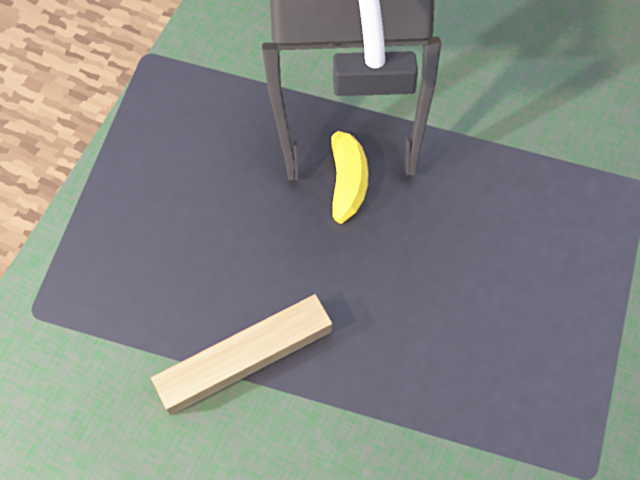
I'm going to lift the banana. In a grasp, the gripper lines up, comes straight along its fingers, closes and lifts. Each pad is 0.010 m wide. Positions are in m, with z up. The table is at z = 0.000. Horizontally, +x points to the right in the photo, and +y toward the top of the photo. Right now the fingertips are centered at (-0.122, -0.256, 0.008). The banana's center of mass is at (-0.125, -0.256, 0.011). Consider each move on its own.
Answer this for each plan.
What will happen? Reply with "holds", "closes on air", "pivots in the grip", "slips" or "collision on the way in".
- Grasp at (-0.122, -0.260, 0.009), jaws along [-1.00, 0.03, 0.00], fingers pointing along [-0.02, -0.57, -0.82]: holds
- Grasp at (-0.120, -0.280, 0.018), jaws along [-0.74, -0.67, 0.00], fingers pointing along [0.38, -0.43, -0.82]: slips
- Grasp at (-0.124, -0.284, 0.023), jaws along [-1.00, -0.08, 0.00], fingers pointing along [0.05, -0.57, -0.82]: slips
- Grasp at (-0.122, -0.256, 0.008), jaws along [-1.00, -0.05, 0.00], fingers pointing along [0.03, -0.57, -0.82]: holds
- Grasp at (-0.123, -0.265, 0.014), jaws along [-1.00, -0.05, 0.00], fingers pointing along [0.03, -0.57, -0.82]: holds
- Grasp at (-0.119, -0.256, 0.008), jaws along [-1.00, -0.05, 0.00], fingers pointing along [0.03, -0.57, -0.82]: holds
